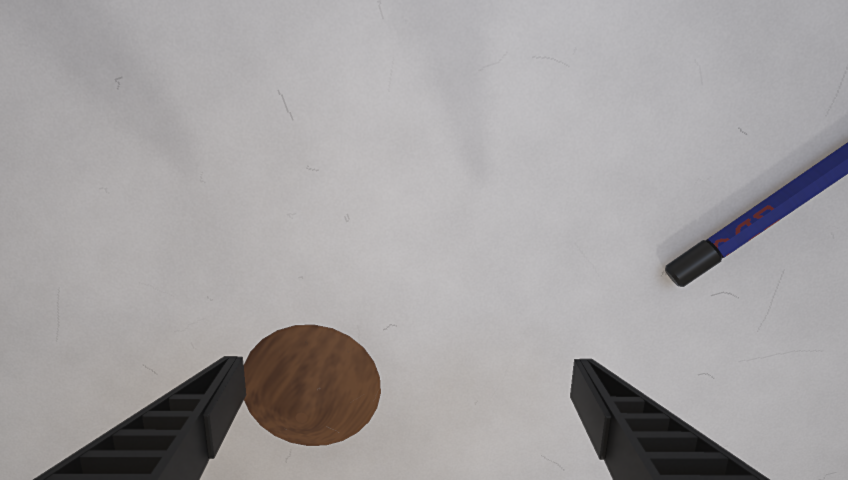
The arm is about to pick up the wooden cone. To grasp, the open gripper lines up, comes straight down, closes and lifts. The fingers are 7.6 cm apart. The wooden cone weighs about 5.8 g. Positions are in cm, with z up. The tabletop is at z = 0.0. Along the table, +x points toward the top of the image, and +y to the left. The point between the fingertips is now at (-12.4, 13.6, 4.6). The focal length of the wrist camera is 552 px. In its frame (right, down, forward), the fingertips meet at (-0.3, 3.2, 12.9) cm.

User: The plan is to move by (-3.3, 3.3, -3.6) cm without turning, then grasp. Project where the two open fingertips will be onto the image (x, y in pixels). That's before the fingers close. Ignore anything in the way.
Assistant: (181, 408) and (426, 409)

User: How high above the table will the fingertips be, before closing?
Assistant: 1.0 cm

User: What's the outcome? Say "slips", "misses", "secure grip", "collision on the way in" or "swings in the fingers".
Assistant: slips
